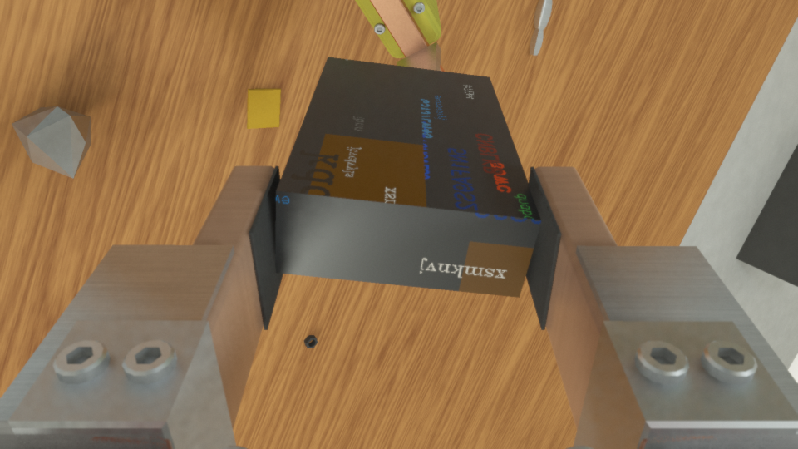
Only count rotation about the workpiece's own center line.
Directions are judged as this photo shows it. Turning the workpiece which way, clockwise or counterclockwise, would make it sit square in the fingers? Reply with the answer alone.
counterclockwise
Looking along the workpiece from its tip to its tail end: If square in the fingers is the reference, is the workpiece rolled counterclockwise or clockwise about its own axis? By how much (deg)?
counterclockwise, 7°
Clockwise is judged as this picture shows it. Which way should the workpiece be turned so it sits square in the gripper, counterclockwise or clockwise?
counterclockwise
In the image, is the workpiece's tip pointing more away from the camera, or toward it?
away
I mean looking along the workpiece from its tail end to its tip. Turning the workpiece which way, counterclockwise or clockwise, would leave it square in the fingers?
counterclockwise
